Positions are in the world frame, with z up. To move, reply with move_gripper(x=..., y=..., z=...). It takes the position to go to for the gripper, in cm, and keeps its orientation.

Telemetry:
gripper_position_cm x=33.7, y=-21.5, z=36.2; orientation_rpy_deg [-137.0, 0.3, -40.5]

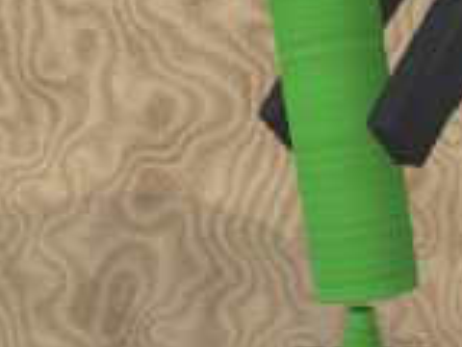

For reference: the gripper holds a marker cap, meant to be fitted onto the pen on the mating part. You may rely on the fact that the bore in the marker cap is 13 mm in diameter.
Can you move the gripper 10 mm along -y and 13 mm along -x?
move_gripper(x=32.4, y=-22.5, z=36.2)
